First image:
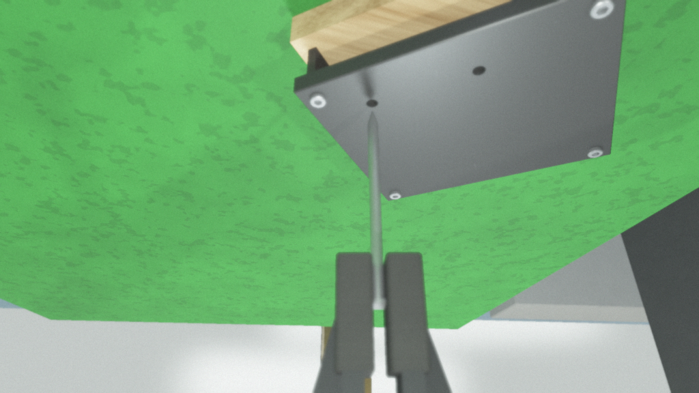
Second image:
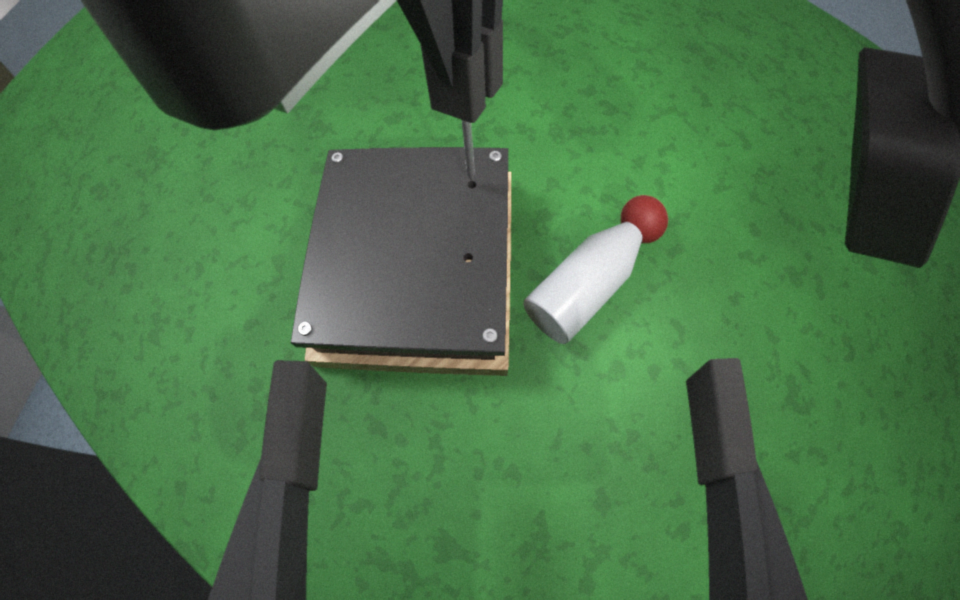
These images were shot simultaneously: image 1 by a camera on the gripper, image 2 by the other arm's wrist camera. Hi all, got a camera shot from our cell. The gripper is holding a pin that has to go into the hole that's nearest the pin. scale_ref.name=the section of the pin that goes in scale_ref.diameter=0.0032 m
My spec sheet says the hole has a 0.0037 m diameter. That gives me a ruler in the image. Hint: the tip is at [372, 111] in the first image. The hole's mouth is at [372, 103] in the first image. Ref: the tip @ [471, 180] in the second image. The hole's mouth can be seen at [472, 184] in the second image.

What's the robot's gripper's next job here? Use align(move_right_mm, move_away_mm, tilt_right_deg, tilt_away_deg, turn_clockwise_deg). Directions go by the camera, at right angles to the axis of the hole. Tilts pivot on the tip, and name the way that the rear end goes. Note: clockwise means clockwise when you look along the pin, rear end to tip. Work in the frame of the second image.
align(0.1, 0.0, 1, 0, 0)
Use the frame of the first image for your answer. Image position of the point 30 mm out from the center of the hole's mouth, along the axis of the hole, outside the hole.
[374, 188]
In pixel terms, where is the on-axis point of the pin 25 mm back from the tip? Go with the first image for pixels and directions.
[374, 182]
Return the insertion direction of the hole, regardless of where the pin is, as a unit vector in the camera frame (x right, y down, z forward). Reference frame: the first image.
[0.00, -0.88, 0.47]
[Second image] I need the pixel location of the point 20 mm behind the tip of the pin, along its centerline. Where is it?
[468, 149]
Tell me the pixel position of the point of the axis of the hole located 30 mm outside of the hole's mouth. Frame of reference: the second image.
[468, 137]
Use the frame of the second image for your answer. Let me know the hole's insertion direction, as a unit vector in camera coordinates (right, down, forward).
[0.02, 0.35, 0.93]
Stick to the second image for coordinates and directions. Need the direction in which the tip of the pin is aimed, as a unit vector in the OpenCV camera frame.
[0.03, 0.36, 0.93]
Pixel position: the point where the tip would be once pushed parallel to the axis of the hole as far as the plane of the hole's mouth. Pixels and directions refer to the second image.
[471, 184]
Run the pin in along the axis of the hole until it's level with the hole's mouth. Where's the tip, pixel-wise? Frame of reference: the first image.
[372, 103]
